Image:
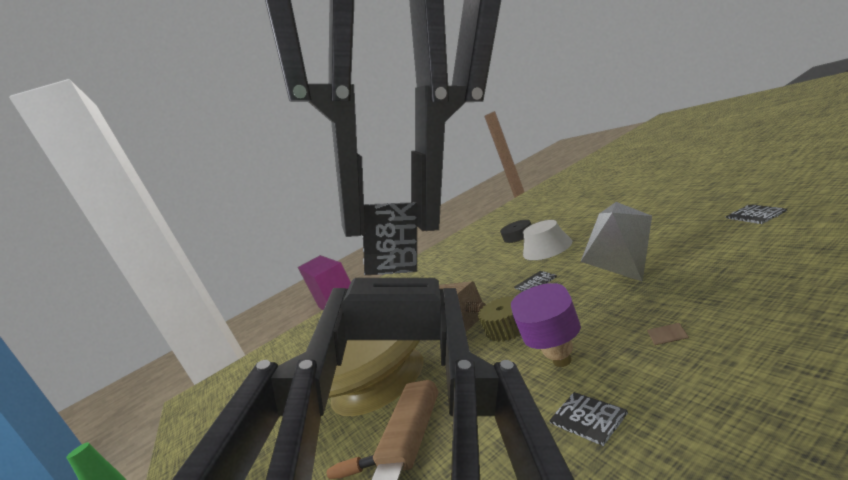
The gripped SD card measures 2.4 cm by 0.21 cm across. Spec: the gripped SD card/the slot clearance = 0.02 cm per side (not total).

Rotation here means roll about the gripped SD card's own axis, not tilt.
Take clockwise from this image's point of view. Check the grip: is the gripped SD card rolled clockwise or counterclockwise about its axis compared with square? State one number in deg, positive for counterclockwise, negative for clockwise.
-4
